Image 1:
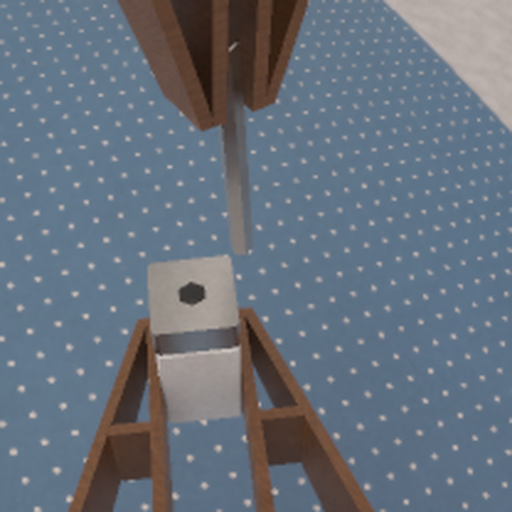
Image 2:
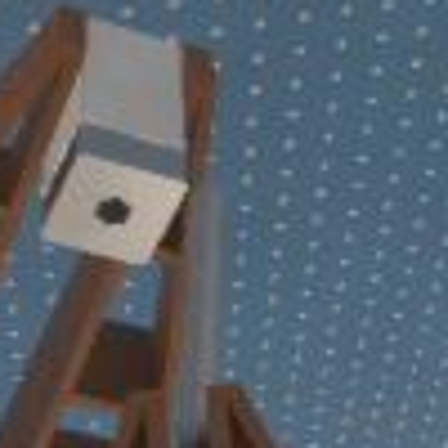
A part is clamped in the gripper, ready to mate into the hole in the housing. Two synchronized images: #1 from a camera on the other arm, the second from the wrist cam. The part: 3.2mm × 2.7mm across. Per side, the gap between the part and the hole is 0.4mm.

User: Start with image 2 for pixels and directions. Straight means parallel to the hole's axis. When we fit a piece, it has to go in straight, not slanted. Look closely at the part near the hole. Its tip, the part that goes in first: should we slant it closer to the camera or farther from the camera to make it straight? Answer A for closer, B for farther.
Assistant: B

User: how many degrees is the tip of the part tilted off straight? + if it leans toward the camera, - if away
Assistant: +5.7°

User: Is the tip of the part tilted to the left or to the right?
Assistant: The tip is tilted to the right.

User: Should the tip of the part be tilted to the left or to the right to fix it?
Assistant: The tip should be tilted to the left.

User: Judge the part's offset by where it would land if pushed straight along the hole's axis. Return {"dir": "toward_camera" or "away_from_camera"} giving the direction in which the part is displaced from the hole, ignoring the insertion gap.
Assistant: {"dir": "toward_camera"}

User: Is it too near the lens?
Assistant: Yes

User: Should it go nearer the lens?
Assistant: No

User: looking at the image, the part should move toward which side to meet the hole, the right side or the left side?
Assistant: the left side

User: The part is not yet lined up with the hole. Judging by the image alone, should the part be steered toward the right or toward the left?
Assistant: Toward the left
